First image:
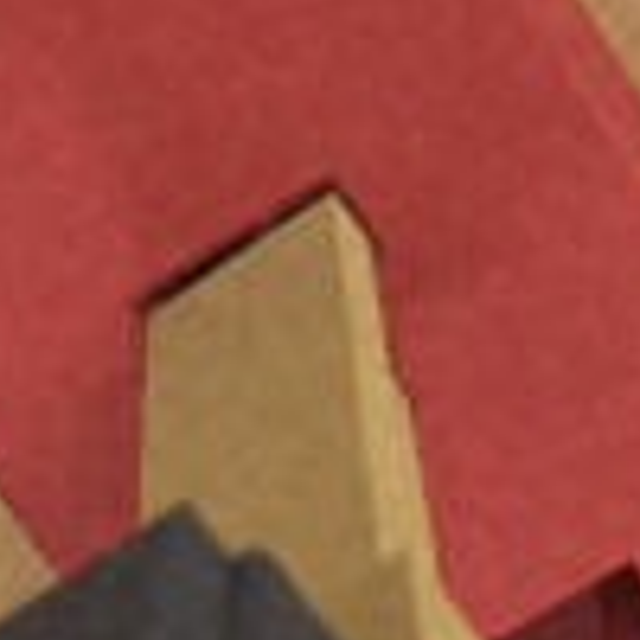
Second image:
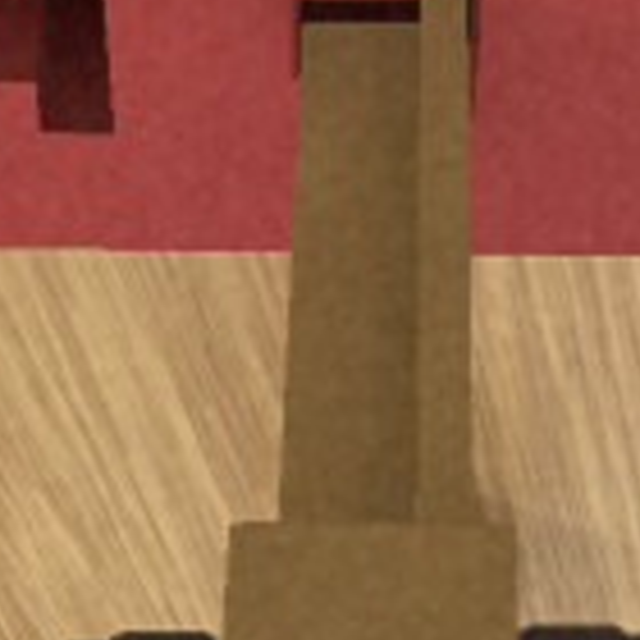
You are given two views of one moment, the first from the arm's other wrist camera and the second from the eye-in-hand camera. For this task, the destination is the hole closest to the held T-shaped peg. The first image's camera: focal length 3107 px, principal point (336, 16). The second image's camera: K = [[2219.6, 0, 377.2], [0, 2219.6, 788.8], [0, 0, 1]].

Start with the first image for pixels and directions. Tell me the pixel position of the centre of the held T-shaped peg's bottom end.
(304, 339)

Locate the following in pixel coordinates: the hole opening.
(293, 343)

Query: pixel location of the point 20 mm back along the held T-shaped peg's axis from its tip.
(316, 470)

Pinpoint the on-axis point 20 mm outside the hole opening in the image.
(288, 472)

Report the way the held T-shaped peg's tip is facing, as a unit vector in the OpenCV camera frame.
[-0.04, -0.25, 0.97]

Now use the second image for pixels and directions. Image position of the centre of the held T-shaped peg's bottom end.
(384, 51)

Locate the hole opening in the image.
(384, 40)

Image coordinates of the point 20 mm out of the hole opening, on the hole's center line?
(389, 202)

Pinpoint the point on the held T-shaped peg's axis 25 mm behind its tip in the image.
(380, 265)

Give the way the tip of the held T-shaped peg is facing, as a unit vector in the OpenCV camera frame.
[0.01, -0.83, 0.55]

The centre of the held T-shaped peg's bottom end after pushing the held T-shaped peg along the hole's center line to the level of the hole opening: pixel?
(384, 48)

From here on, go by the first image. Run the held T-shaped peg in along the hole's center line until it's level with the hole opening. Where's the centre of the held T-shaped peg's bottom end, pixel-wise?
(304, 337)

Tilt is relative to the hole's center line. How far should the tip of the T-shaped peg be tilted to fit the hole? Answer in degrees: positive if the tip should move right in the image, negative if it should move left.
+2°

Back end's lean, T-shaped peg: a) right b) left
a

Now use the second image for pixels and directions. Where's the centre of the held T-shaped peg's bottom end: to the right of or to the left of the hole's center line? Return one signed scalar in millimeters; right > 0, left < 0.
0
